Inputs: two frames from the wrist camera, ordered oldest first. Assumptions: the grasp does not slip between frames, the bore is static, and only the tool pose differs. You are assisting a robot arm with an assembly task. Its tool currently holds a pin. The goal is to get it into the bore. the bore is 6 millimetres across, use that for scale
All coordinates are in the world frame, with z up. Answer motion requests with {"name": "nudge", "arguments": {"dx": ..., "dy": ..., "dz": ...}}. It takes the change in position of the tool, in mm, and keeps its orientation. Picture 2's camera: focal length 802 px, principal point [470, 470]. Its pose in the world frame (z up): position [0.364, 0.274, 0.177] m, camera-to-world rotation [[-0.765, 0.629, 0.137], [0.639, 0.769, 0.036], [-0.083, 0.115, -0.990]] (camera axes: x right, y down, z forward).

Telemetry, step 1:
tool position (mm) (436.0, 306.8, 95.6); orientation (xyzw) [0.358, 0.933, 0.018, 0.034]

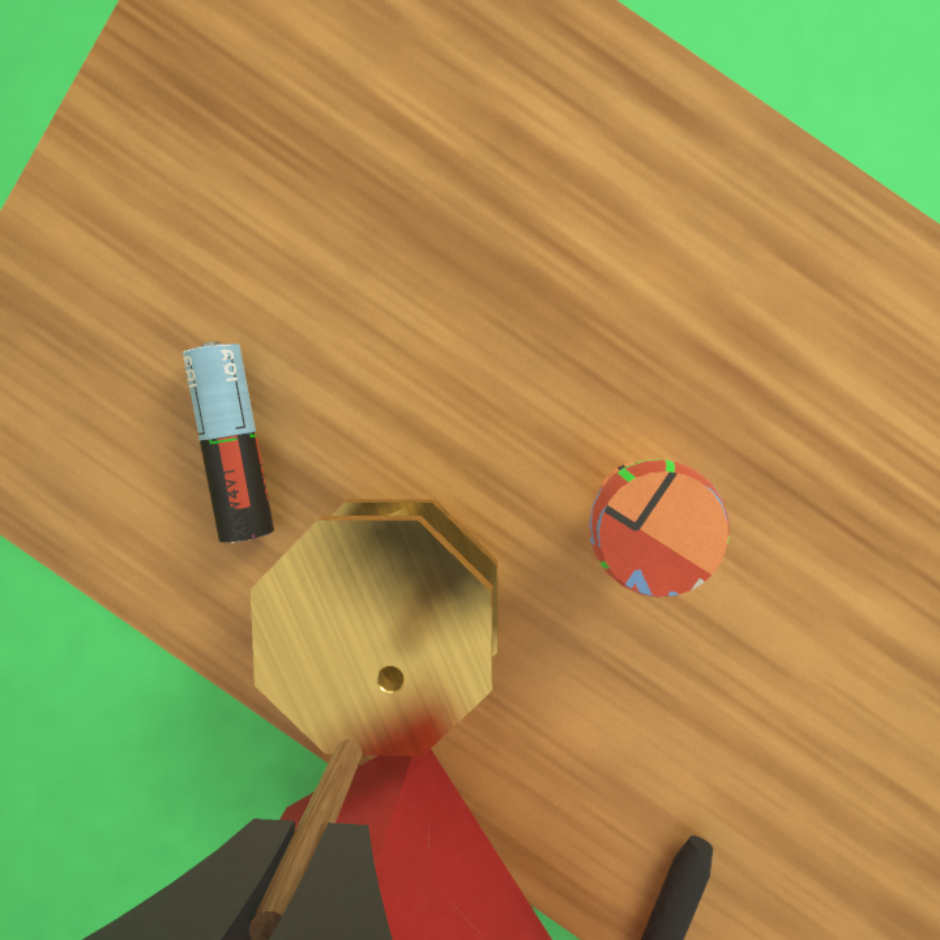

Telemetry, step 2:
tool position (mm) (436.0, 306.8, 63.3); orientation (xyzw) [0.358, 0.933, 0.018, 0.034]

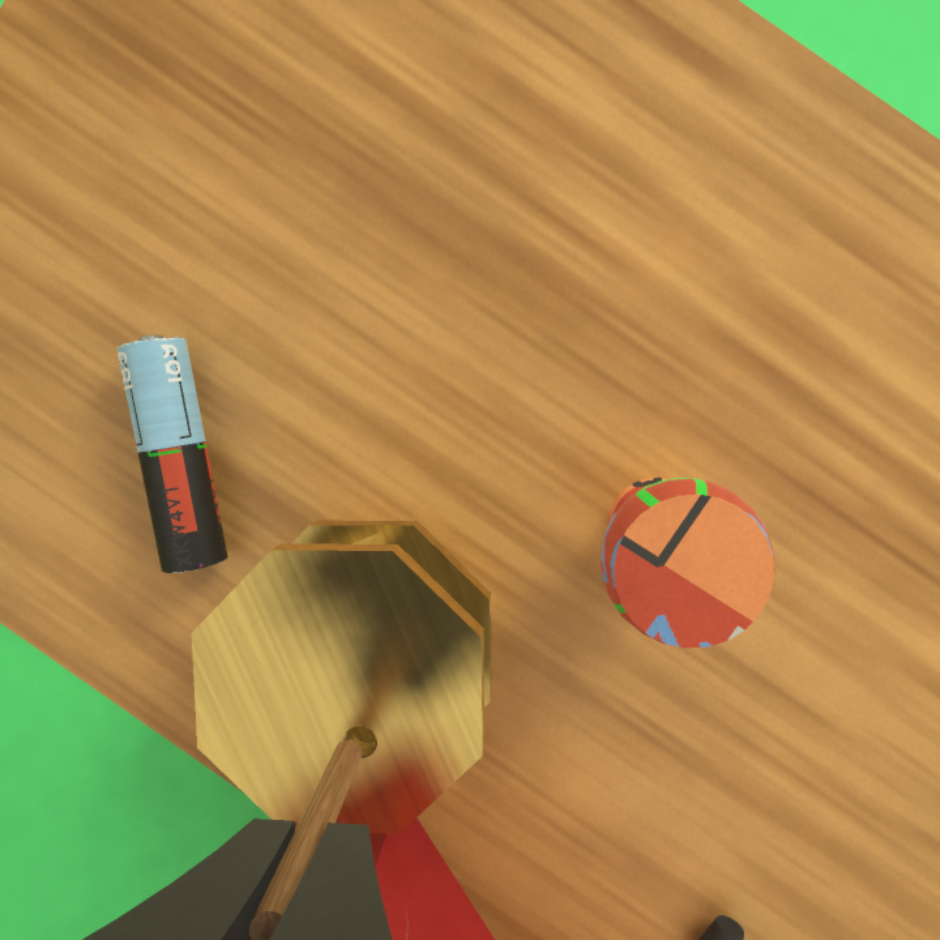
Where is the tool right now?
(436.0, 306.8, 63.3)
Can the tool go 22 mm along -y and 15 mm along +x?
{"name": "nudge", "arguments": {"dx": 15.0, "dy": -22.0, "dz": 0.0}}
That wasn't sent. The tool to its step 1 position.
{"name": "nudge", "arguments": {"dx": 0.0, "dy": 0.0, "dz": 32.3}}
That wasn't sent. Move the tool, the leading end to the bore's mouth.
{"name": "nudge", "arguments": {"dx": -3.1, "dy": -0.2, "dz": -0.4}}
